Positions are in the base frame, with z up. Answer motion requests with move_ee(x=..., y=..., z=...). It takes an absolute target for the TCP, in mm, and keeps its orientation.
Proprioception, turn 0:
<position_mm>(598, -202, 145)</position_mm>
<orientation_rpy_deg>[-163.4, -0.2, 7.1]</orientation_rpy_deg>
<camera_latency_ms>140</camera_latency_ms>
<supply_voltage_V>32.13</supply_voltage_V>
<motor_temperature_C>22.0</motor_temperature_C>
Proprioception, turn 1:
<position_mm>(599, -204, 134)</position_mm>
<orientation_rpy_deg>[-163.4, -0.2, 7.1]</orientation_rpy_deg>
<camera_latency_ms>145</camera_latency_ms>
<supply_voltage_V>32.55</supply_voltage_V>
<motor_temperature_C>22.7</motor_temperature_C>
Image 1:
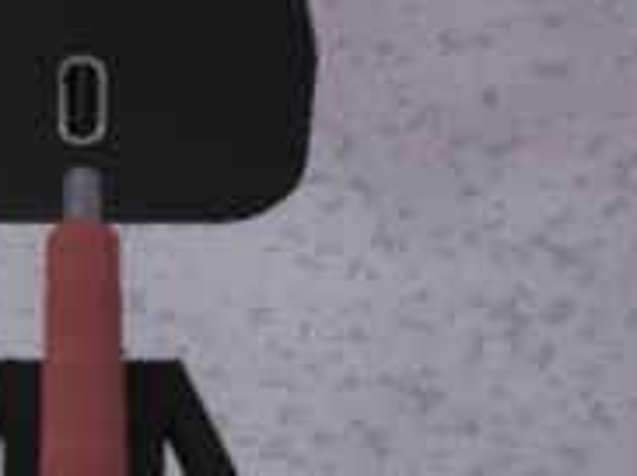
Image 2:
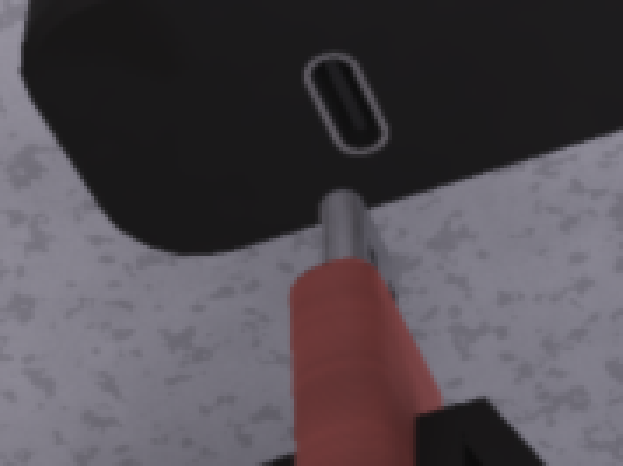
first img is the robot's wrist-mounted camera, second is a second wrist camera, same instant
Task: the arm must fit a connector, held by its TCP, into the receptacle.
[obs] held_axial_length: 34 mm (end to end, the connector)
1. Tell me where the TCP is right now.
(599, -204, 134)
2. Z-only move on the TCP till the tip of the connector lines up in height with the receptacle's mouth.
move_ee(x=599, y=-204, z=124)
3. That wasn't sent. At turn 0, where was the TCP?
(598, -202, 145)
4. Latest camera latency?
145 ms
